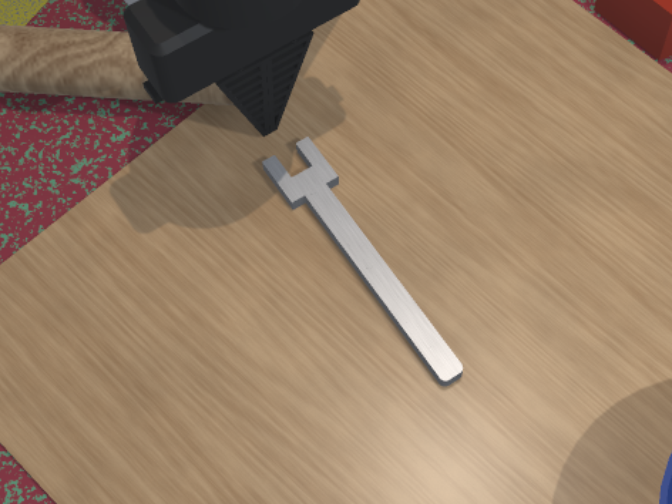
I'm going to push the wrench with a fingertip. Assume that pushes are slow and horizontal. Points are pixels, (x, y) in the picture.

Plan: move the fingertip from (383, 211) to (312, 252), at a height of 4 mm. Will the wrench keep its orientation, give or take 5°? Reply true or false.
false

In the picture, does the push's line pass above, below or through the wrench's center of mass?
Above it

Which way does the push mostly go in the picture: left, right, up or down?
left
